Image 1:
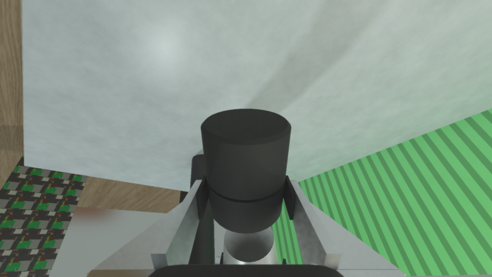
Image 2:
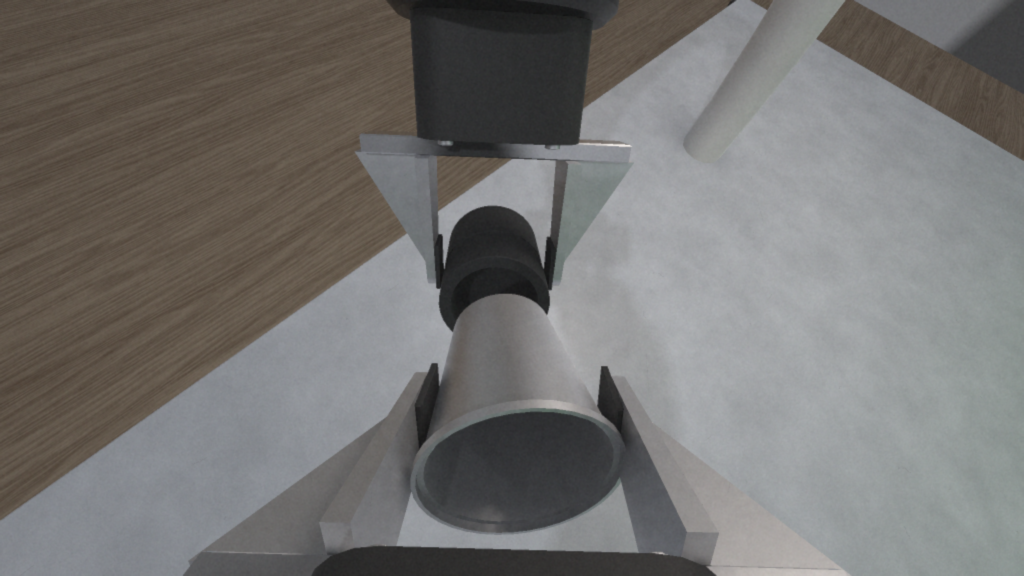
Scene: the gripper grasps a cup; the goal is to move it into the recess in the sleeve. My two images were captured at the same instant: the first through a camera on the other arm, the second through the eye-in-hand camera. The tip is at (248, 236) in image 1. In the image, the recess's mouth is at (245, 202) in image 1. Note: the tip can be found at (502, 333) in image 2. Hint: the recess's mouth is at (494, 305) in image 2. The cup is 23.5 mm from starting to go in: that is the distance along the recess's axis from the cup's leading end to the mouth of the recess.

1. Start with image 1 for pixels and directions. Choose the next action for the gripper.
Swing the cup's back end 3° to the left, pivoting on its tip. Shift the cup 1.9 mm to the left and 5.4 mm further from the camera. Then slide it straight in.
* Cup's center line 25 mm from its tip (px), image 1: (250, 260)
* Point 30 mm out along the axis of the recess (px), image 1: (245, 235)
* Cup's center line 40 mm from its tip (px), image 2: (516, 441)
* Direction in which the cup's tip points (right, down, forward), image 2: [-0.11, -0.54, 0.83]
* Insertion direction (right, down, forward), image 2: [-0.06, -0.54, 0.84]
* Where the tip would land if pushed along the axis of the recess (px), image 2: (500, 293)
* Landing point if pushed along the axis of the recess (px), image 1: (249, 209)
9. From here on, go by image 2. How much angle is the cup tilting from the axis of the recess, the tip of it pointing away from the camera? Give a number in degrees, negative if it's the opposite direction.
-1
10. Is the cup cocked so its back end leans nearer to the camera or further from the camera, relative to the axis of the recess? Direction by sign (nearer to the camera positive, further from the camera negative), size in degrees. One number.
-1
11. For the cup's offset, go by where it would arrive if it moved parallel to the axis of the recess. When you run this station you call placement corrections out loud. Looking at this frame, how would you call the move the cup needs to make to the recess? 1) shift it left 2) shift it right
1
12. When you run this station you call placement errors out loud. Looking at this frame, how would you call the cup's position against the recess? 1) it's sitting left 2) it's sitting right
2
